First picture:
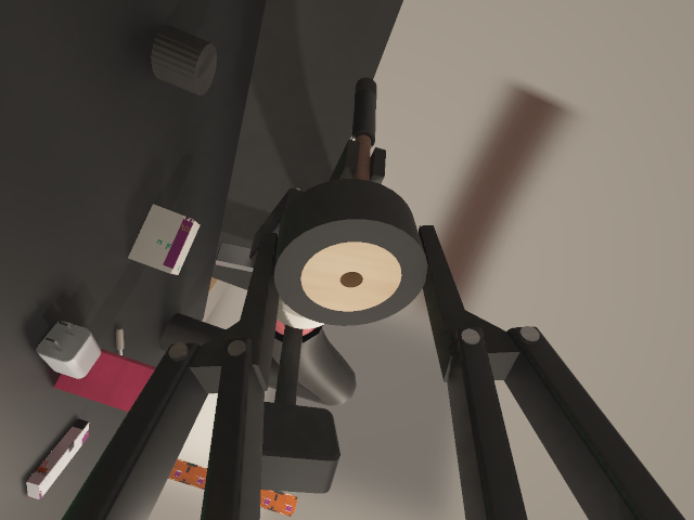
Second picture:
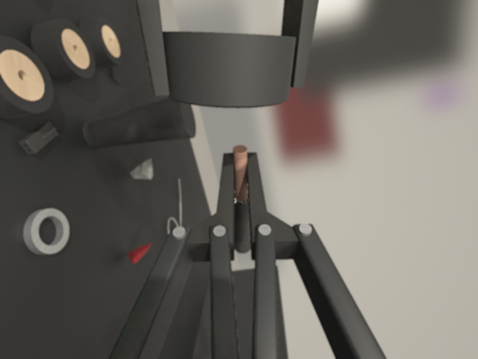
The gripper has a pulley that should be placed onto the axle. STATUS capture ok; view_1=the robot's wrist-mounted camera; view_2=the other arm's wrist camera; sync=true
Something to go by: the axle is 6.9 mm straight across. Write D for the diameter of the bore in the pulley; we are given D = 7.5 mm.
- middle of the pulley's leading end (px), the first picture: (347, 236)
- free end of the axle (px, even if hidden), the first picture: (360, 189)
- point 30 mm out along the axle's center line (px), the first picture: (357, 247)
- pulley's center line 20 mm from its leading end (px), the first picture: (351, 275)
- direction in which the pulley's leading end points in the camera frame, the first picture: [-0.06, -0.69, 0.72]
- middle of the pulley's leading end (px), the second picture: (228, 95)
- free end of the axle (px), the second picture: (239, 148)
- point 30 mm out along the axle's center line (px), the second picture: (238, 85)
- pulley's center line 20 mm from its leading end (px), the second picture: (229, 40)
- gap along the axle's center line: 26 mm
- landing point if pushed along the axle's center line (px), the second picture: (230, 148)
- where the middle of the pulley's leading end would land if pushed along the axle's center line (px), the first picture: (350, 186)

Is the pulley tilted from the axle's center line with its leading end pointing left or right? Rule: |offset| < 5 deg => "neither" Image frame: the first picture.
left

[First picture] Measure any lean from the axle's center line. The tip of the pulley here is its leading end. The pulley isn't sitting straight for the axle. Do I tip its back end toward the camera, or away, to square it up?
Away

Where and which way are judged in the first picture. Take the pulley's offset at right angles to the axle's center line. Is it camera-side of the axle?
Yes.
